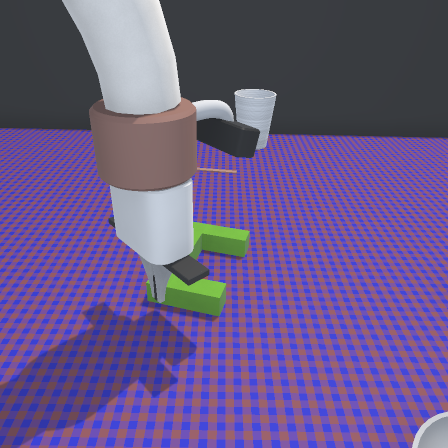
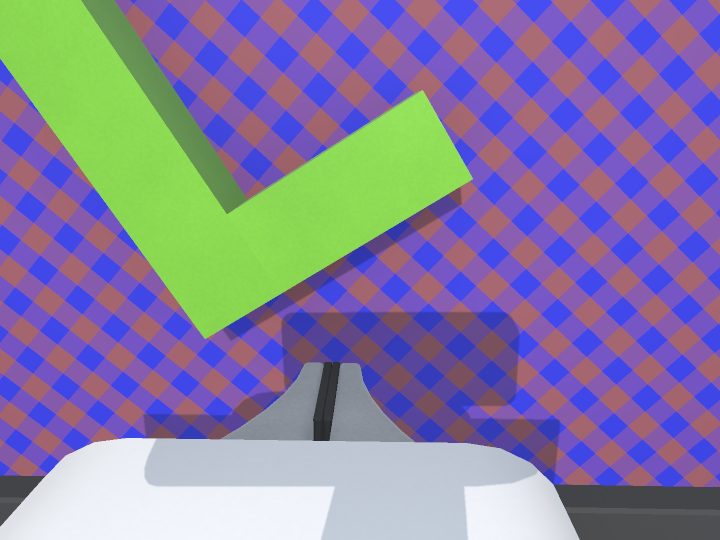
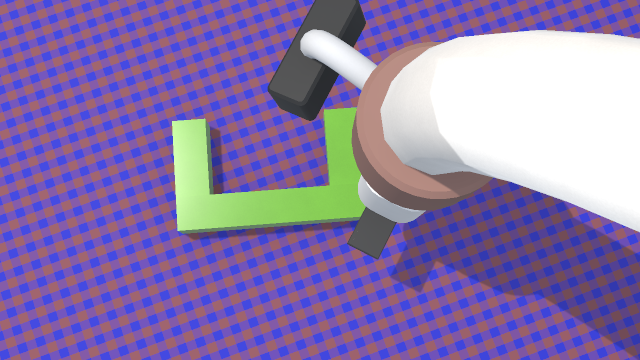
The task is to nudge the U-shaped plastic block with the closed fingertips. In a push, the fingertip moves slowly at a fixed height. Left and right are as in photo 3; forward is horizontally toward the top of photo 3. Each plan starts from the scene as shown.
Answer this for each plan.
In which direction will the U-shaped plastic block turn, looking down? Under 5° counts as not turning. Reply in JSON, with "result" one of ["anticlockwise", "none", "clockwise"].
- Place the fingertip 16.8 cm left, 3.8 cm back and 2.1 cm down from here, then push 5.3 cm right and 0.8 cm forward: {"result": "anticlockwise"}
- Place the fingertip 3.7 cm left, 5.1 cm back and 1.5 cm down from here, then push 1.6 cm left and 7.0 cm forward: {"result": "anticlockwise"}
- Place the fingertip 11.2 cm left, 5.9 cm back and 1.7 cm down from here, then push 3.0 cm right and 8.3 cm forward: {"result": "clockwise"}
